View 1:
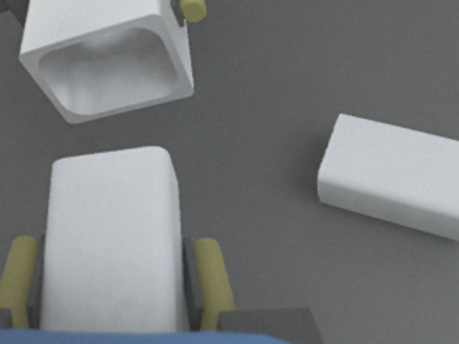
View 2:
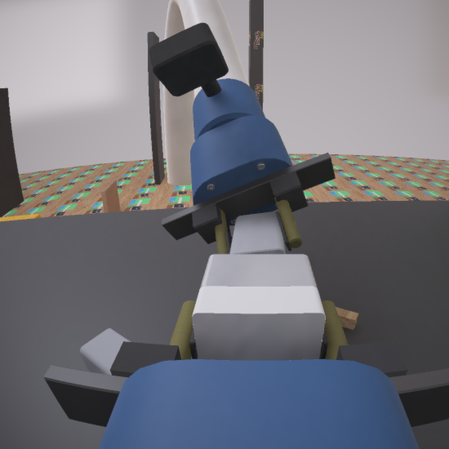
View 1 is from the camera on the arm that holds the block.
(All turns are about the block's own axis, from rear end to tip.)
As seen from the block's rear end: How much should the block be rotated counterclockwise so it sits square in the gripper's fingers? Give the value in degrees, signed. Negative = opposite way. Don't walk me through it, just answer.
-15
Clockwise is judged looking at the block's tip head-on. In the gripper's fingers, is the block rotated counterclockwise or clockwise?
clockwise
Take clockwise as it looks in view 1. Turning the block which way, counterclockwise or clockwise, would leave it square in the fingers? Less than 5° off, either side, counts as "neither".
clockwise
